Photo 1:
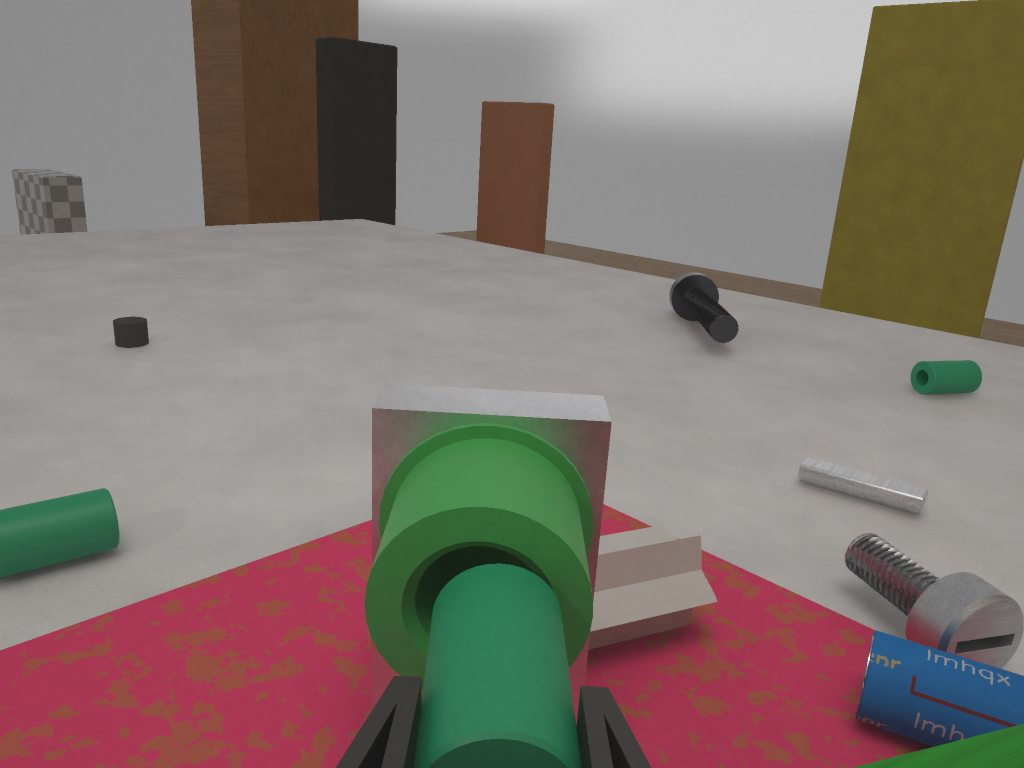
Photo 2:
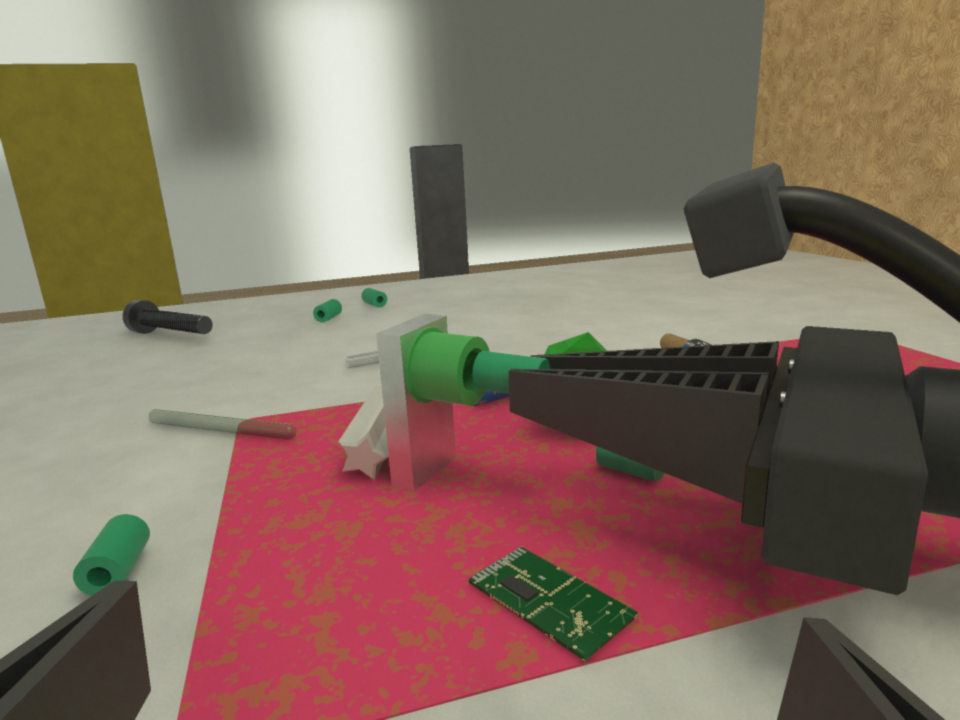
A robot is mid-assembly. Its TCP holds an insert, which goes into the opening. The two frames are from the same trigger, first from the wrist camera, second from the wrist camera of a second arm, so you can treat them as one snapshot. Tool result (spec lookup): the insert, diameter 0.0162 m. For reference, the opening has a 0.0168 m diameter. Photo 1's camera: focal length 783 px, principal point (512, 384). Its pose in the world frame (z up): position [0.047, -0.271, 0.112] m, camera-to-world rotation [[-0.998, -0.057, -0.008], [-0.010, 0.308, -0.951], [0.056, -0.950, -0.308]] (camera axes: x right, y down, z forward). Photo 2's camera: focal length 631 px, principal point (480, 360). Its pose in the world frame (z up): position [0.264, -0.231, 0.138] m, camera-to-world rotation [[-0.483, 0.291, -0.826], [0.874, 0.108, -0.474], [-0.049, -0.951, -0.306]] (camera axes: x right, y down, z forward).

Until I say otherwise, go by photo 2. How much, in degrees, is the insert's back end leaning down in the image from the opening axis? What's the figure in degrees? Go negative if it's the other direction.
+0.4
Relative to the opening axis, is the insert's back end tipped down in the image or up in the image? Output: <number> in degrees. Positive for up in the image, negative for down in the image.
-0.4
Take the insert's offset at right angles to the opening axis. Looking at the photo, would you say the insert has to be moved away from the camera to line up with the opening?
No
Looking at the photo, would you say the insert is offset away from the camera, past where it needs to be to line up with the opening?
Yes
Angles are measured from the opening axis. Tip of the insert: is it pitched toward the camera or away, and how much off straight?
Toward, 2.2°
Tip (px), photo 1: (496, 619)
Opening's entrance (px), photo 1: (478, 610)
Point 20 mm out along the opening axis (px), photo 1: (469, 722)
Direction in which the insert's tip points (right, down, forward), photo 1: [-0.02, -0.33, 0.94]
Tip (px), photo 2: (481, 369)
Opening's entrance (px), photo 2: (474, 371)
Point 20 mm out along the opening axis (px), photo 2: (517, 377)
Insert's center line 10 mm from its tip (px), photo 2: (503, 372)
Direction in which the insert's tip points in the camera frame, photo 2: [-0.89, -0.12, 0.44]
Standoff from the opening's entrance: 2.0 mm
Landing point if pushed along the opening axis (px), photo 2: (477, 369)
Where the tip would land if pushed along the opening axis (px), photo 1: (497, 610)
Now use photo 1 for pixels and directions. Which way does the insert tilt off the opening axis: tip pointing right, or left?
Left
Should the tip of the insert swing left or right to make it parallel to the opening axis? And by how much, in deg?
Right, 1.9 deg
